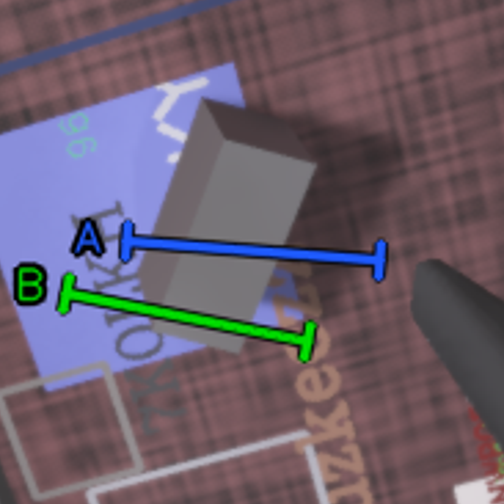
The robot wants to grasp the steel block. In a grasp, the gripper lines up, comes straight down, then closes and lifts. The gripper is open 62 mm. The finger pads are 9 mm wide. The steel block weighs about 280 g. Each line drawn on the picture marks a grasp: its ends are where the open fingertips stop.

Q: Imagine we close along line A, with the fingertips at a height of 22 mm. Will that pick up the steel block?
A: Yes
